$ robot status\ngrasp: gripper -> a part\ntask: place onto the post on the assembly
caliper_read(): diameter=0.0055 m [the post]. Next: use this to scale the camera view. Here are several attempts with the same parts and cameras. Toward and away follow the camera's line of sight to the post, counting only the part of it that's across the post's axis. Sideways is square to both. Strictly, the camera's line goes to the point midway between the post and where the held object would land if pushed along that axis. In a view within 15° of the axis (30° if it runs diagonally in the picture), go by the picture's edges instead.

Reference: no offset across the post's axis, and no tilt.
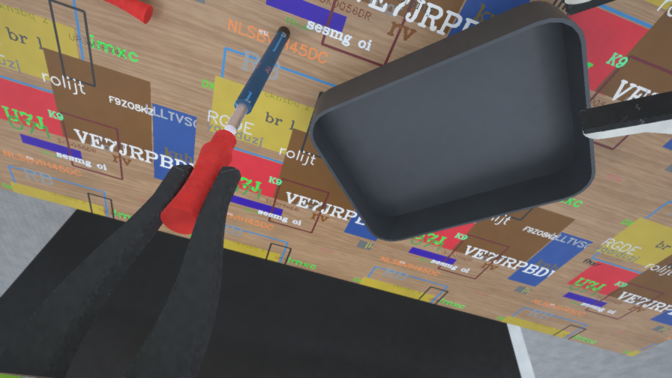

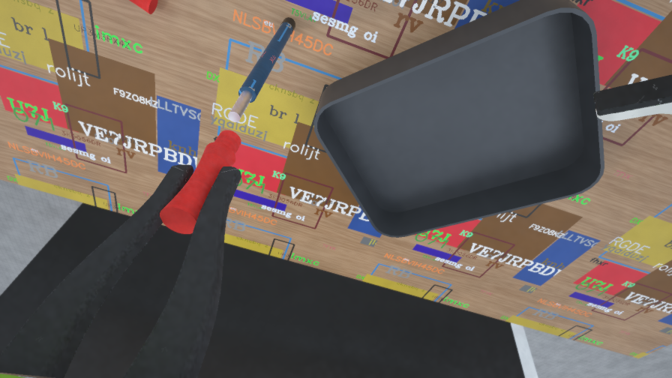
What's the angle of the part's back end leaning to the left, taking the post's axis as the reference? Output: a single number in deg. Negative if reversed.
2
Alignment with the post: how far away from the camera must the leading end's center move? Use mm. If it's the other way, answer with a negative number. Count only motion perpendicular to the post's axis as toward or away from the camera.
-4.6
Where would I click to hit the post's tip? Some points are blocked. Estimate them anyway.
(234, 117)
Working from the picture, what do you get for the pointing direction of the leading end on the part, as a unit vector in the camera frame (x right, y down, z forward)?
[0.14, -0.66, 0.74]

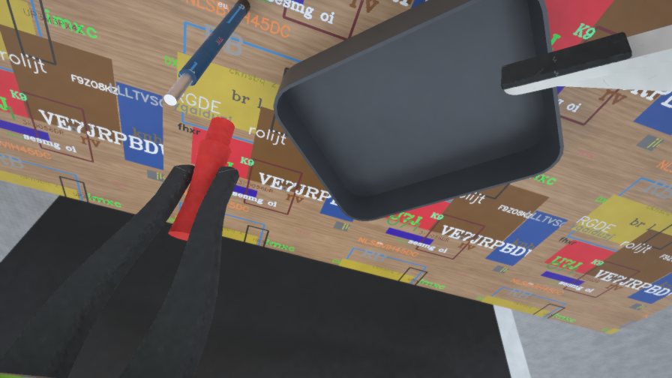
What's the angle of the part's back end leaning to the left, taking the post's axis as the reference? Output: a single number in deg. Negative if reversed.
-11
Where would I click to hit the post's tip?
(170, 100)
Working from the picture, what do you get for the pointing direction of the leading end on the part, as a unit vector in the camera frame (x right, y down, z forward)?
[0.14, -0.91, 0.40]

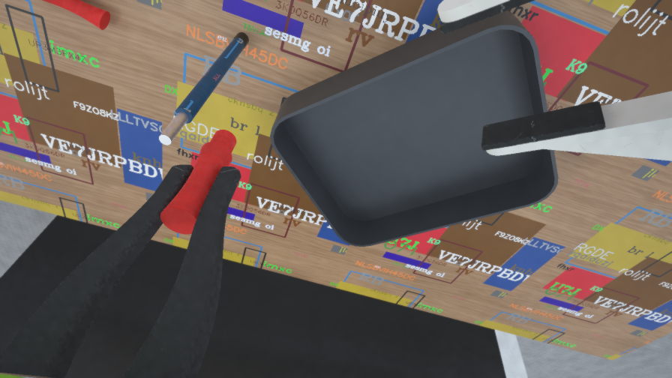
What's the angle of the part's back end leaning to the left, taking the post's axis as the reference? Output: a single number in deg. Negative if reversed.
0
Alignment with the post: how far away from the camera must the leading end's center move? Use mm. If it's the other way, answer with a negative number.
20.0
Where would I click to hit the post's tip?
(165, 140)
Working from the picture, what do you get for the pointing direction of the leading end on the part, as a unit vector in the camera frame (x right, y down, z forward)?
[0.09, -0.67, 0.74]

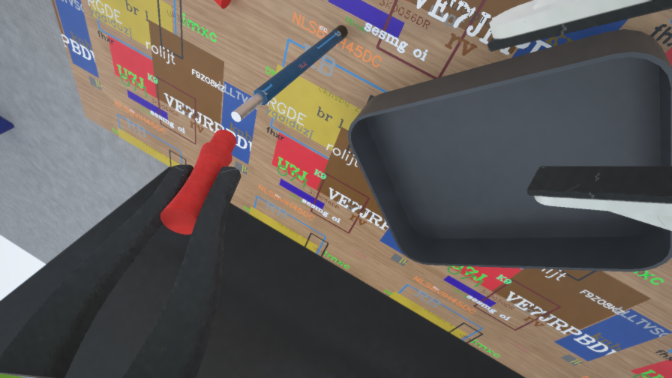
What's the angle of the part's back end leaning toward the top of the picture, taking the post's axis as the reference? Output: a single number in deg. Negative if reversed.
-13
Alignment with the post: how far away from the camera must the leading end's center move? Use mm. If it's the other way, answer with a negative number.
5.8
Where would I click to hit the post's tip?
(236, 116)
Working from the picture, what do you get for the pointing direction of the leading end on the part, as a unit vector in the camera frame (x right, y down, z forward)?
[0.09, -0.67, 0.74]

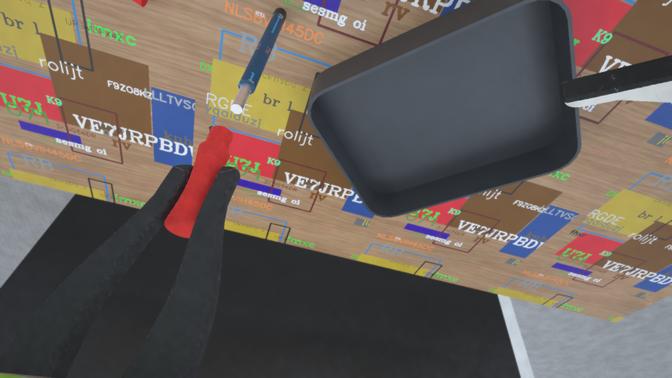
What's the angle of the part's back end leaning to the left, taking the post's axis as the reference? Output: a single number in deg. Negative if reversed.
-2
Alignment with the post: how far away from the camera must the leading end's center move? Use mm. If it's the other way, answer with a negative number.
0.1
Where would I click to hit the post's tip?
(236, 109)
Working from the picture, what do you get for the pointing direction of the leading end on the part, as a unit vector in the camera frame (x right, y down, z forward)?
[0.06, -0.75, 0.66]

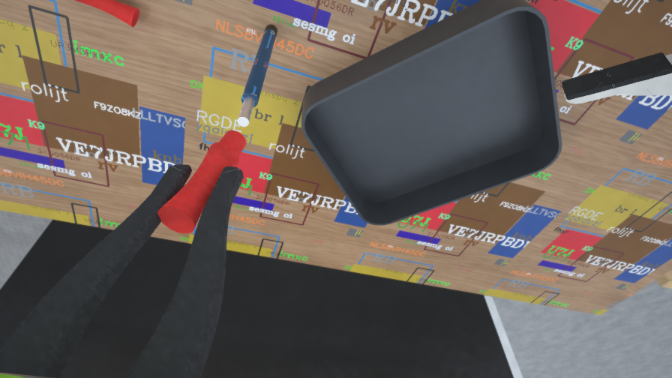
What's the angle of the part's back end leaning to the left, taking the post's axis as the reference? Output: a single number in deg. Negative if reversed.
12
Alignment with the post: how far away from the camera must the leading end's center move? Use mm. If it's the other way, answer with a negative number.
2.9
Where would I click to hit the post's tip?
(243, 121)
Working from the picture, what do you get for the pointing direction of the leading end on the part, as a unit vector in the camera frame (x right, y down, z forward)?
[0.21, -0.65, 0.73]

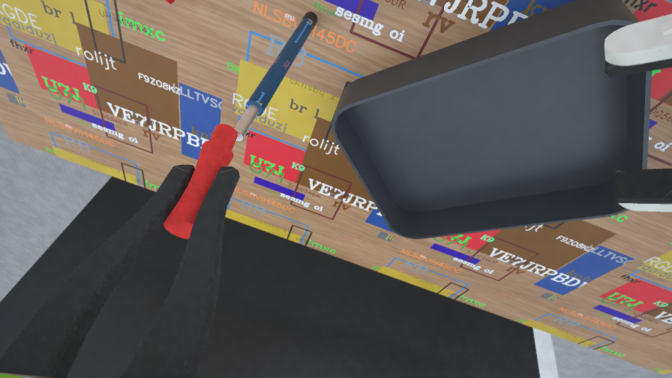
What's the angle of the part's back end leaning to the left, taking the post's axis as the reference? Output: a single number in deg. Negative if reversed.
-7
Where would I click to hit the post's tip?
(237, 136)
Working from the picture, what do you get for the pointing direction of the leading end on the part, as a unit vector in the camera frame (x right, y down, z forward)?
[0.12, -0.78, 0.61]
